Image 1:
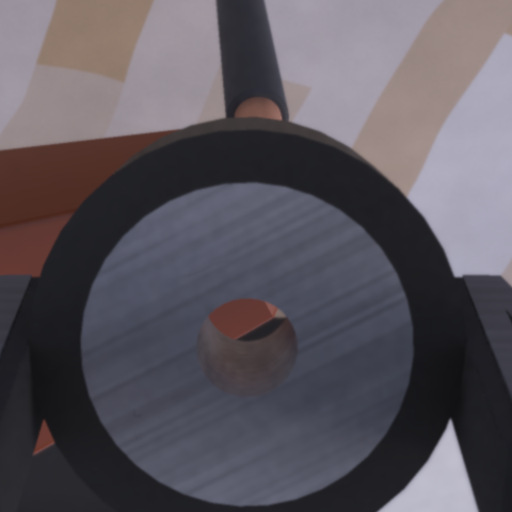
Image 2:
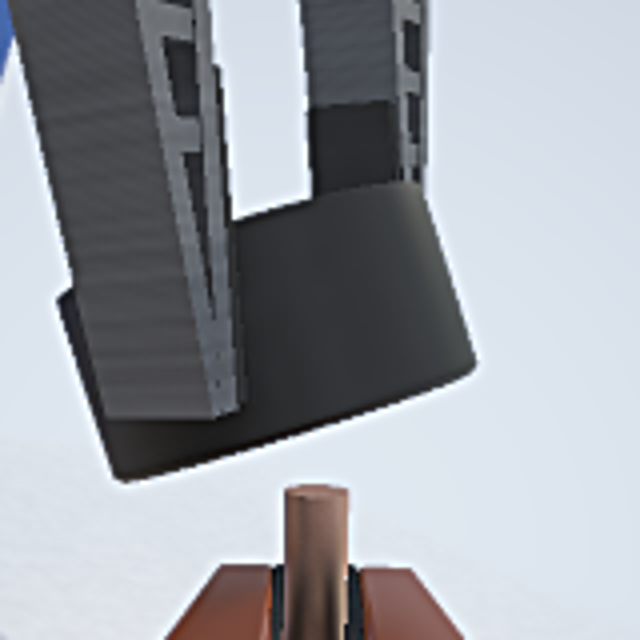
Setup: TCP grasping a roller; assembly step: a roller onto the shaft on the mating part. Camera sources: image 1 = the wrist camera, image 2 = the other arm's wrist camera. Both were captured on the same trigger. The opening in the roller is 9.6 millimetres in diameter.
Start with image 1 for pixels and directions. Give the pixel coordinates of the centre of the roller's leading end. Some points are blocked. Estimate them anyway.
(247, 299)
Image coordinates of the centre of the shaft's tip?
(280, 267)
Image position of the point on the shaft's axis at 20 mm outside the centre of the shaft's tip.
(294, 364)
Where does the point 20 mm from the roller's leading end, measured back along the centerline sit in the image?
(247, 346)
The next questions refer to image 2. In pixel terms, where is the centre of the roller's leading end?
(296, 425)
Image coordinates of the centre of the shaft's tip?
(317, 490)
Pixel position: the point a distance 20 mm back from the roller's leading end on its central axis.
(241, 250)
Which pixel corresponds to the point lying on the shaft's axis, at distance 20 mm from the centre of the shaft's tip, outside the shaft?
(320, 314)
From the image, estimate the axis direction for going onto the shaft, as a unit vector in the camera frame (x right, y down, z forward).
[-0.02, 0.96, 0.27]
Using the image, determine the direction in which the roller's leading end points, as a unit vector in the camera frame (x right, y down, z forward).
[0.30, 0.94, 0.16]
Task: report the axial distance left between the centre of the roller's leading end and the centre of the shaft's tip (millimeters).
8.0 mm
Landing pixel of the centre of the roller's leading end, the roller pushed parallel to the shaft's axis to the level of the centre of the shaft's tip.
(295, 497)
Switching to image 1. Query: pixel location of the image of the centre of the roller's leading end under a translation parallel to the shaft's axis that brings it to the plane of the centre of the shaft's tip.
(243, 264)
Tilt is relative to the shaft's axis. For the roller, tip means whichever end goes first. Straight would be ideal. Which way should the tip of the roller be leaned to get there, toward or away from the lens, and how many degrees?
Toward the lens, 19°
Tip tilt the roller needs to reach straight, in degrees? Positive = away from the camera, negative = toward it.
-19°
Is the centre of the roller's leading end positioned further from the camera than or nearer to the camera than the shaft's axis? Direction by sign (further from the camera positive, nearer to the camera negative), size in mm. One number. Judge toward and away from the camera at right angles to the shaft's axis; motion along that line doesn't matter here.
-1.1
